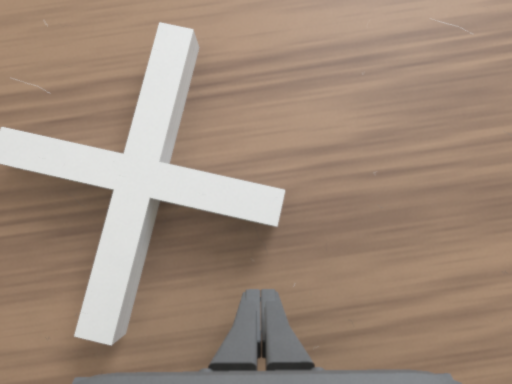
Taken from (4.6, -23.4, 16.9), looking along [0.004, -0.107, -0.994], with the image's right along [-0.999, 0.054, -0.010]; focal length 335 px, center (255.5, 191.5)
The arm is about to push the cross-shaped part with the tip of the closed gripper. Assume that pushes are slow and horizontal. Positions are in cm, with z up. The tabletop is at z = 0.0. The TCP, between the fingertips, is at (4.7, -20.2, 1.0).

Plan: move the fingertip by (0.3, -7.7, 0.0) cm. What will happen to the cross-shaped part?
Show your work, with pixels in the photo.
The push goes from (260, 297) to (245, 135).
In the photo, it goes mostly up.
The center of mass is at (142, 178).
The push's line passes right of the center of mass.
Pushing up, right of the center of mass, turns it counterclockwise.
Answer: It slides, and turns counterclockwise by about 30° (seen from above).
